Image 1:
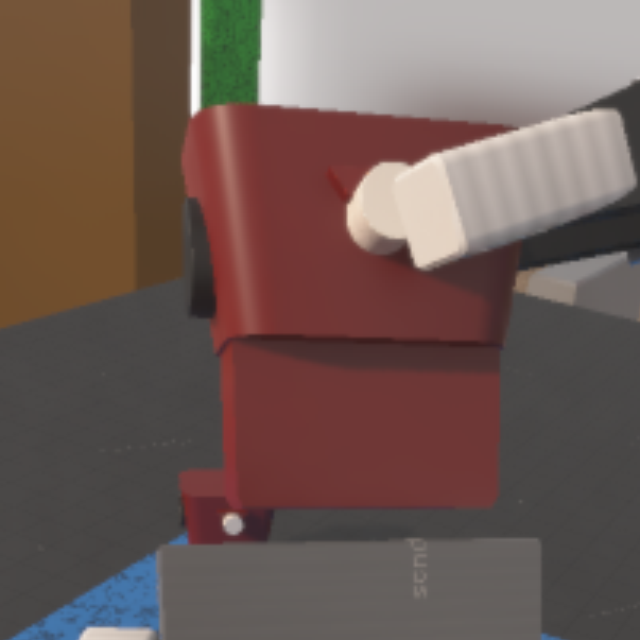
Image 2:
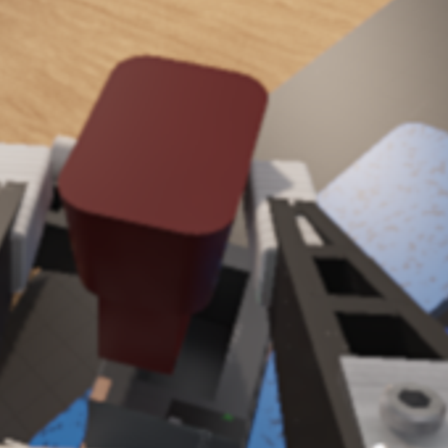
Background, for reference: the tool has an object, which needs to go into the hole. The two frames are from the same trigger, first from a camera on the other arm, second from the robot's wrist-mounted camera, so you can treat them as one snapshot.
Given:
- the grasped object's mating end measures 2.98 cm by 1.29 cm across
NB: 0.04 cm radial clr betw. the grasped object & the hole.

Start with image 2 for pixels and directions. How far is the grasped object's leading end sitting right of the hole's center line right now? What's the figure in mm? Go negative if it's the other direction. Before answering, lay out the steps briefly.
Leading end at (157, 303), hole at (196, 322)
Gap along the axis ≈ 3.9 mm
Pushed straight in, it lands at (155, 317)
Its miss has a component of 41.8 px left
Scale that way ≈ 5.58 px/mm
Offset = 41.8 / 5.58 = 7.5 mm
So: -7.5
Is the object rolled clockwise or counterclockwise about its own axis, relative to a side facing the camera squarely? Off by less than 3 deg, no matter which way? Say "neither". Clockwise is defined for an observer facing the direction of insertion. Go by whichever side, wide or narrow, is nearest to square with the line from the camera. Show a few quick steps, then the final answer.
Across its leading end, its midline runs from (123, 296) to (191, 311)
Square to the camera, that would run from (122, 301) to (191, 306)
So it's rolled about 11° clockwise
So: clockwise
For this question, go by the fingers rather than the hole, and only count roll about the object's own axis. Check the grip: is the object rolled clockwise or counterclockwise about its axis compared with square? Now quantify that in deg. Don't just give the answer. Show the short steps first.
Across its leading end, its midline runs from (123, 296) to (191, 311)
Square in the fingers, that would run from (122, 301) to (191, 305)
So it's rolled about 13° clockwise
So: clockwise, 13 deg
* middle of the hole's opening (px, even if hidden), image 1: (337, 543)
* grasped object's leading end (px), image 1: (359, 508)
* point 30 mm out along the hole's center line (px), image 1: (329, 290)
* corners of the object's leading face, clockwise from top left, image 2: (144, 240), (208, 254), (171, 375), (100, 358)
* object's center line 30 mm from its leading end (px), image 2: (166, 179)
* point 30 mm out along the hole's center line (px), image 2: (220, 204)
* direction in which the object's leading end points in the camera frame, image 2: [-0.07, 0.70, 0.71]
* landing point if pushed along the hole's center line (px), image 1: (360, 542)
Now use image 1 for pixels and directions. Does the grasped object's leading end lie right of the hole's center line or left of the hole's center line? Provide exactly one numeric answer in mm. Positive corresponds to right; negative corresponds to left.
2.8
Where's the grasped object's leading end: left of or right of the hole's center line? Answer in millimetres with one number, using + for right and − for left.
2.8
